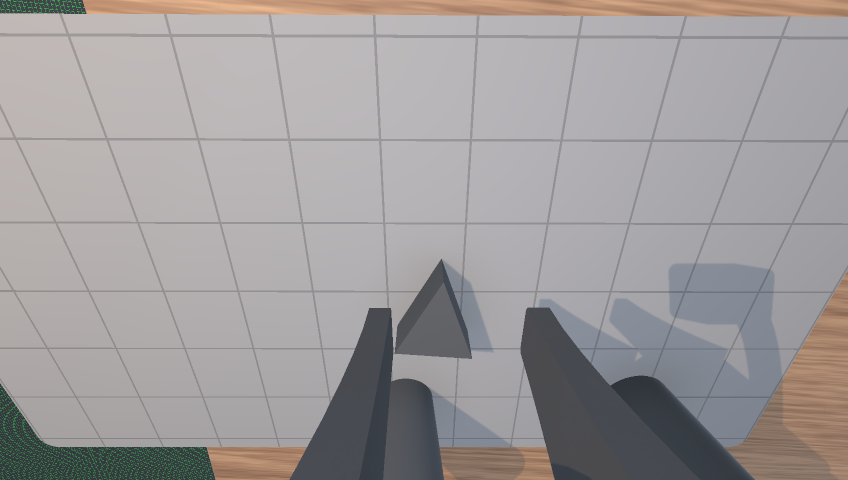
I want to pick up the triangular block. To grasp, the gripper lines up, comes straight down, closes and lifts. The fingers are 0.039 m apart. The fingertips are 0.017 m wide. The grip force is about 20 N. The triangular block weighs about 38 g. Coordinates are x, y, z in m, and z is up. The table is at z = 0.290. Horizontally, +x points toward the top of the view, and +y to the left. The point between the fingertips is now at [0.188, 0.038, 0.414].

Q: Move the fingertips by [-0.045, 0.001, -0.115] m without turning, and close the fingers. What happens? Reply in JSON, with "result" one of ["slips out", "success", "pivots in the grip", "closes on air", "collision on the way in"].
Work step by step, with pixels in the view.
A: Open fingertips: [407, 266] and [468, 265]
Their height above the table: 0.009 m
Way in: clear.
The fingers overlap it by 0.019 m from their tips.
Width at the pads: 0.009 m
Once gripped, the pads press on it about 25° from head-on.
Weight: about 38 g
Center of mass: [435, 319], 0.034 m horizontally from the middle of where it's gripped
The pads can hold that.
Answer: {"result": "success"}

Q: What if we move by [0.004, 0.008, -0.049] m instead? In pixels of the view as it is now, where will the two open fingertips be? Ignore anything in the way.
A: [382, 243] and [476, 242]

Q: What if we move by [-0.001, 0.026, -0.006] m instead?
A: [311, 320] and [435, 319]

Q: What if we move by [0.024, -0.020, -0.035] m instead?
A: [453, 209] and [563, 209]

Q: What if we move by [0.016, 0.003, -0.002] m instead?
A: [379, 281] and [516, 280]

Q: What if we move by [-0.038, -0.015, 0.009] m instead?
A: [441, 440] and [563, 440]

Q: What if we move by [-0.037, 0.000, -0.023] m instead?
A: [400, 364] and [498, 364]

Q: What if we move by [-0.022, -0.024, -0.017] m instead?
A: [465, 345] and [571, 345]

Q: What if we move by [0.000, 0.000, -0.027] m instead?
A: [397, 280] and [504, 279]
